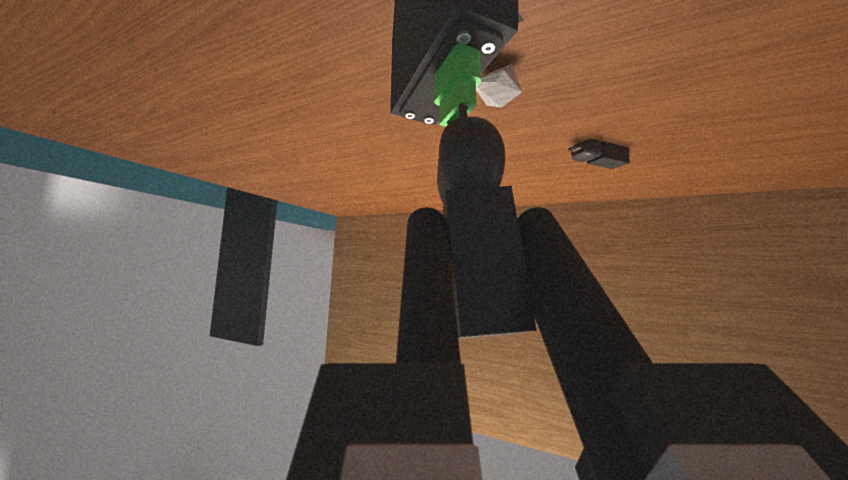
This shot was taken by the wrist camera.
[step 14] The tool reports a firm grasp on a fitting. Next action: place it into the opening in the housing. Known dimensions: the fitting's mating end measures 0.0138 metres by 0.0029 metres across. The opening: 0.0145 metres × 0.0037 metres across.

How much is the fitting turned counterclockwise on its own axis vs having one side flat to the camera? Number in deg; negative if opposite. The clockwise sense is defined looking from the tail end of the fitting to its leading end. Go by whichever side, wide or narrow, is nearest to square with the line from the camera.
-10

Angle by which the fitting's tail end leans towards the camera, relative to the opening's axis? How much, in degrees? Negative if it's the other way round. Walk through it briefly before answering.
Leading end at (460, 114)
50 mm back along its center line: (477, 236)
If it were straight, that would be at (464, 240)
The difference has a component of 2.1 px towards the camera
At about 0.65 px/mm, that's 2.1 / 0.65 = 3.2 mm
Its tail end leans asin(3.2 / 50) = 4° that way, so its leading end points away from the camera
=> 4

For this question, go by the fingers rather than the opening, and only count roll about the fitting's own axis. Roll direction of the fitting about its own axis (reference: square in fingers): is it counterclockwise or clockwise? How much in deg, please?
0°

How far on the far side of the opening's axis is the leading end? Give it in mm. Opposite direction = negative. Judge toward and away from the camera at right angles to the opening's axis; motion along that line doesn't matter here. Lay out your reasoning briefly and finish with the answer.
Leading end at (460, 114), opening at (457, 115)
Gap along the axis ≈ 2.0 mm
Pushed straight in, it lands at (460, 110)
Its miss has a component of 5.0 px towards the camera
Scale that way ≈ 1.47 px/mm
Offset = 5.0 / 1.47 = 3.4 mm
=> -3.4

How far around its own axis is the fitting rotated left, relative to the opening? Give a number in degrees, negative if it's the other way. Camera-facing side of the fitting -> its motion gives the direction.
24

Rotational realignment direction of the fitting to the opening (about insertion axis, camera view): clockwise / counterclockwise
clockwise

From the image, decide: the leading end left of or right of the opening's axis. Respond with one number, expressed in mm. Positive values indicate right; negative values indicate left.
1.4

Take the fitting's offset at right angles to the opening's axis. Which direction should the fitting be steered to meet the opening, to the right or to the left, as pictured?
It should be steered to the left.

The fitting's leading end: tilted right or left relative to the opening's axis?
left

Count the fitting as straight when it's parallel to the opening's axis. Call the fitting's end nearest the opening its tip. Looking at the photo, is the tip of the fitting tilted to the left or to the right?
To the left.

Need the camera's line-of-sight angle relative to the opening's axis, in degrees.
57

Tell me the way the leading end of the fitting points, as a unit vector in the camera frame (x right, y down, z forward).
[-0.08, -0.95, 0.30]

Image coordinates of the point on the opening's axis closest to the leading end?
(457, 120)
